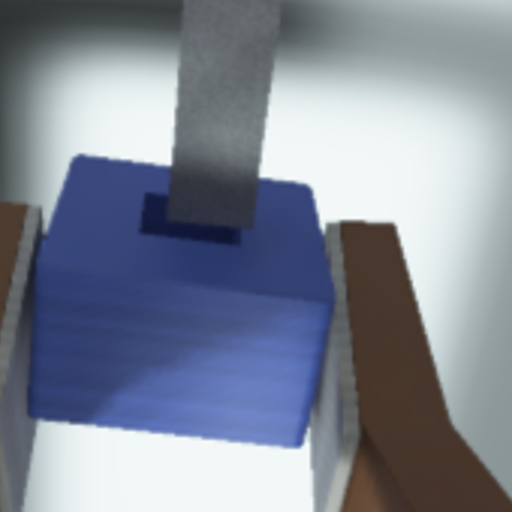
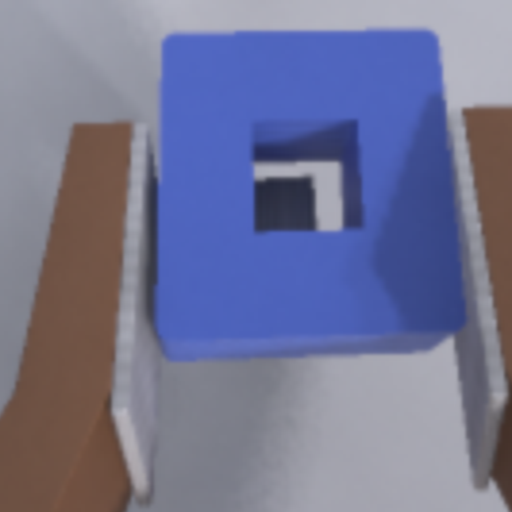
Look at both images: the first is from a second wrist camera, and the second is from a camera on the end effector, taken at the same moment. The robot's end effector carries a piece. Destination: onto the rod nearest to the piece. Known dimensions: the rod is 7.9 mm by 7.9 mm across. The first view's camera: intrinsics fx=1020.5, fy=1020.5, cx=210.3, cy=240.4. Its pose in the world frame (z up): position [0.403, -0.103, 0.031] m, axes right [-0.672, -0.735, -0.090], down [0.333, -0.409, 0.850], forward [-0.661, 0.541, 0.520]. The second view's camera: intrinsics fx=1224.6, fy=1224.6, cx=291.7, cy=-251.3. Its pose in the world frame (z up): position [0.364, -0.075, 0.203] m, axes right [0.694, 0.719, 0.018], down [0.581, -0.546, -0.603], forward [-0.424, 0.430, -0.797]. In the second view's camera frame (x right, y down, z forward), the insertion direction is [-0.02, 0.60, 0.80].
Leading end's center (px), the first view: (191, 218)
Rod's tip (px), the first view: (211, 203)
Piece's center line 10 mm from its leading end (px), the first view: (178, 308)
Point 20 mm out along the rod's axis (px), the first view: (193, 370)
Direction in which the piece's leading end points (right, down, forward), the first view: [0.14, -0.89, -0.44]
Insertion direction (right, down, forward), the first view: [0.09, -0.85, -0.52]
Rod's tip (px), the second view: (276, 217)
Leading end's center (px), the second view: (294, 211)
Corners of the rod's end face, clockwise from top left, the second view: (235, 179), (313, 175), (319, 256), (238, 261)
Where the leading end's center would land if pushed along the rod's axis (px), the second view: (294, 217)
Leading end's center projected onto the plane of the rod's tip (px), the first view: (192, 202)

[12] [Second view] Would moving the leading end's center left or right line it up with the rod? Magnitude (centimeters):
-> 0.17 cm left

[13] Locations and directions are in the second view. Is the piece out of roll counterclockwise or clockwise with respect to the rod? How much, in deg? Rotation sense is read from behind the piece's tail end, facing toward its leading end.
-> 1 degree clockwise

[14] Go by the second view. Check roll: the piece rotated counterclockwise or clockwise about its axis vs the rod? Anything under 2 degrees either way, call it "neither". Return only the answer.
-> neither

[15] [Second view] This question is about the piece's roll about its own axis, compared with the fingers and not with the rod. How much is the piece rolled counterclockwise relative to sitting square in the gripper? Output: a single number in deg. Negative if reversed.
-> 0

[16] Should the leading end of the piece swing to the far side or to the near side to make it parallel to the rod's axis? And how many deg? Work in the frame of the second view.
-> 5 degrees to the near side

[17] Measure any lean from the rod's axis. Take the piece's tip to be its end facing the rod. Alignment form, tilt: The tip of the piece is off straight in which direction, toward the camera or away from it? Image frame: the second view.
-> The tip is off straight by 5° away from the camera.

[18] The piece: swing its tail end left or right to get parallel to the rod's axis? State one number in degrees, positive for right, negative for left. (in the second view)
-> -3

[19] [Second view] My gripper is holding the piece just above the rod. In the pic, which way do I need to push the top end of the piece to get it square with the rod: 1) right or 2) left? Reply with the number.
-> 2

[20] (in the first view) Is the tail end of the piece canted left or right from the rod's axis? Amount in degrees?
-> 2 degrees left
